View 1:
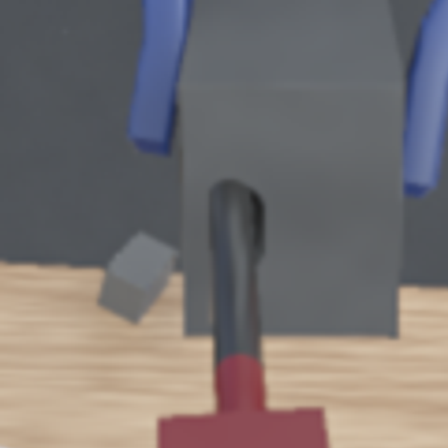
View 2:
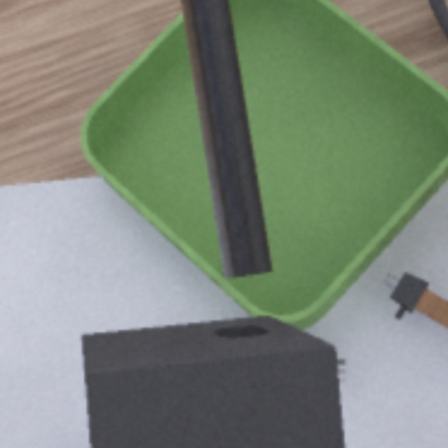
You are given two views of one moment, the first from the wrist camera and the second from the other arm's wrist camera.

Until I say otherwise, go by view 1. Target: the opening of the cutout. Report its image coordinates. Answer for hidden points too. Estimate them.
(239, 229)
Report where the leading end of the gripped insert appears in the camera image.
(230, 217)
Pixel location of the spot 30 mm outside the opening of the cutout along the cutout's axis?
(231, 339)
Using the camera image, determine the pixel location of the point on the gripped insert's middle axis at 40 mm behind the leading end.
(240, 395)
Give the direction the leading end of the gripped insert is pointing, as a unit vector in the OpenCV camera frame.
[-0.04, -0.36, 0.93]
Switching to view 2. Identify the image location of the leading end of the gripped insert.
(248, 274)
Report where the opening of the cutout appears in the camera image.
(240, 331)
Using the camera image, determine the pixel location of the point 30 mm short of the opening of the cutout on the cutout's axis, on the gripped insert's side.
(221, 120)
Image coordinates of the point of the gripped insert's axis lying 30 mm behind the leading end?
(213, 59)
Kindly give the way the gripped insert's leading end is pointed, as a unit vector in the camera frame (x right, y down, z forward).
[0.15, 0.98, -0.08]
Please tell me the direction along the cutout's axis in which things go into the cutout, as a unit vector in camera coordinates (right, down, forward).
[0.09, 1.00, -0.04]
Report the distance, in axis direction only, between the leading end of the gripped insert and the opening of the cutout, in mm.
8.3 mm
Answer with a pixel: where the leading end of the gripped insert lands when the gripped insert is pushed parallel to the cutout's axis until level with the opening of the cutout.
(253, 335)
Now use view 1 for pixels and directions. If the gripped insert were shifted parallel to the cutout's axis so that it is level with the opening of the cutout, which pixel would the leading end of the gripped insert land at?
(233, 191)
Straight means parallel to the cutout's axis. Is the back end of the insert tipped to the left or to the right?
right
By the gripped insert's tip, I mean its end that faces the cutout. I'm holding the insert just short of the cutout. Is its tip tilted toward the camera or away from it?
Toward the camera.
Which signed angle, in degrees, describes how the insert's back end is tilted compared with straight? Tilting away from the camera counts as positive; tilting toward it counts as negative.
+2°
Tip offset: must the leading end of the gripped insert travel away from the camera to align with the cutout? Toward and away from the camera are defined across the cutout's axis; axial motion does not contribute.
Yes
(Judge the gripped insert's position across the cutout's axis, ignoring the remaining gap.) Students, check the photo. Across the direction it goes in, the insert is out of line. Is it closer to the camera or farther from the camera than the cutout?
Closer
